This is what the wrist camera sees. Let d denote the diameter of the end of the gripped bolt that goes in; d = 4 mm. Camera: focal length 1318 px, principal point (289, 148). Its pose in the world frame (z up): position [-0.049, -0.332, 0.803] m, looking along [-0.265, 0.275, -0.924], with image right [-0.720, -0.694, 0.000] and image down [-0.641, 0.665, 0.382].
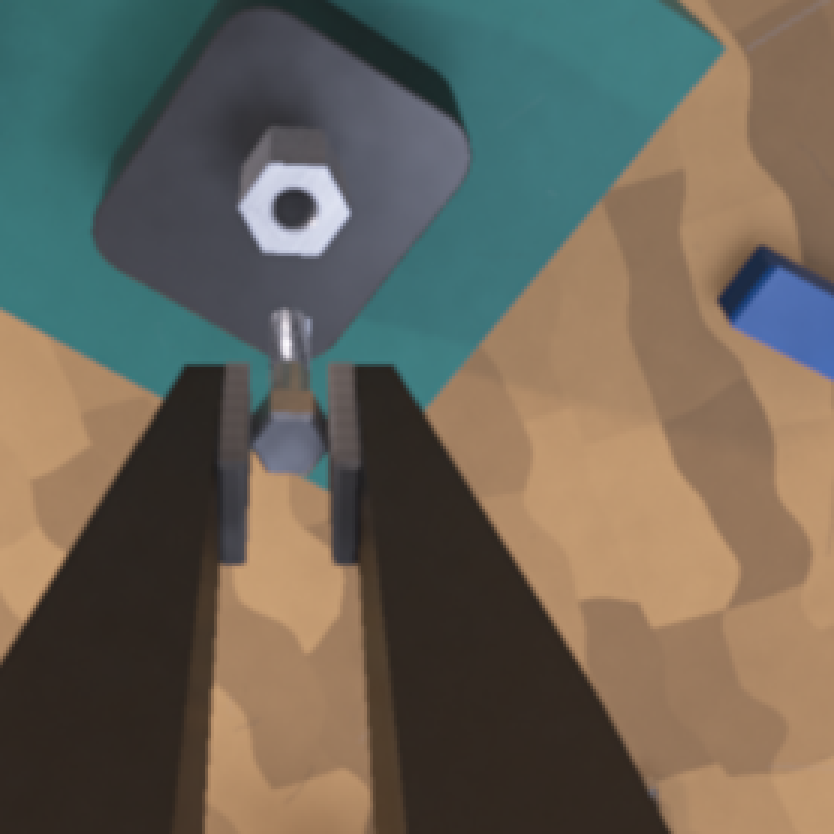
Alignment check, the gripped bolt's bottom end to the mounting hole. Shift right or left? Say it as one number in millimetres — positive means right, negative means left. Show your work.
Leading end at (289, 324), mounting hole at (294, 210)
Gap along the axis ≈ 26.4 mm
Pushed straight in, it lands at (289, 212)
Its miss has a component of 5.0 px left
Scale that way ≈ 8.43 px/mm
Offset = 5.0 / 8.43 = 0.6 mm
Final answer: 0.6

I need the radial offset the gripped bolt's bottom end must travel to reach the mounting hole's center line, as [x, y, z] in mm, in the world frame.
[-0.2, -0.6, 0.0]

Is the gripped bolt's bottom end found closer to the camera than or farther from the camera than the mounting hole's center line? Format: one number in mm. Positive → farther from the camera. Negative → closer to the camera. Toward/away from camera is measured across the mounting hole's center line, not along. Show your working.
Leading end at (289, 324), mounting hole at (294, 210)
Gap along the axis ≈ 26.4 mm
Pushed straight in, it lands at (289, 212)
Its miss has a component of 2.1 px farther from the camera
Scale that way ≈ 7.64 px/mm
Offset = 2.1 / 7.64 = 0.3 mm
Final answer: 0.3

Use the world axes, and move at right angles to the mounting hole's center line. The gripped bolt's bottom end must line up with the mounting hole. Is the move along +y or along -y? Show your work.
Move right ≈ 0.6 mm, along [-0.72, -0.70, 0.00]
Move farther from the camera ≈ -0.3 mm, along [-0.70, 0.72, 0.00]
y: 0.6 × -0.7 + -0.3 × 0.72 = -0.6 mm
Final answer: -y

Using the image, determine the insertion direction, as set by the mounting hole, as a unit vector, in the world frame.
[0.00, 0.00, -1.00]
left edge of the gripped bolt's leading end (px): (269, 324)
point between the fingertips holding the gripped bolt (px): (289, 408)
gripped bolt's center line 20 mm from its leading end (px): (289, 441)
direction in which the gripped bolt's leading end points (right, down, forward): [0.00, -0.38, 0.92]
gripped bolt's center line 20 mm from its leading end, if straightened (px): (289, 441)
